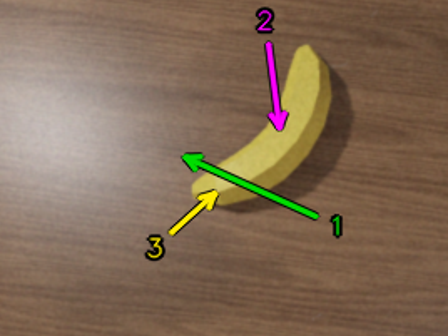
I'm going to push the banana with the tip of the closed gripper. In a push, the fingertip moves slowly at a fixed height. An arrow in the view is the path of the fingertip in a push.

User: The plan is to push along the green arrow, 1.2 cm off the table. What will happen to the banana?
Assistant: It slides, and turns clockwise by about 30° (seen from above).
